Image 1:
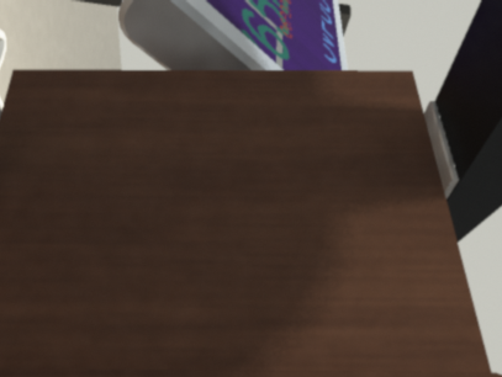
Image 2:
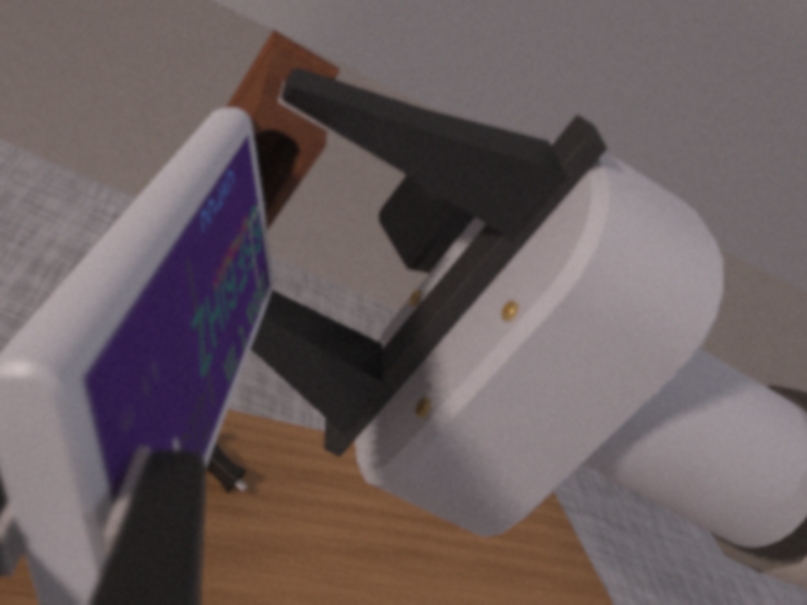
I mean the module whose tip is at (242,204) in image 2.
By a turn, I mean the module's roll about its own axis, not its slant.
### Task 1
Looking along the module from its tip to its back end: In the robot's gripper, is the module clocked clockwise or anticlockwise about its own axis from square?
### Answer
Clockwise
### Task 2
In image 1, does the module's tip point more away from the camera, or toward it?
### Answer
Toward
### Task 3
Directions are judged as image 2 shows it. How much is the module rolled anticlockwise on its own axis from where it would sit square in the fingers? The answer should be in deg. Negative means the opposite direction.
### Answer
6
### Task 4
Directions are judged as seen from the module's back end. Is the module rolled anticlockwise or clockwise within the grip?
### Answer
Anticlockwise
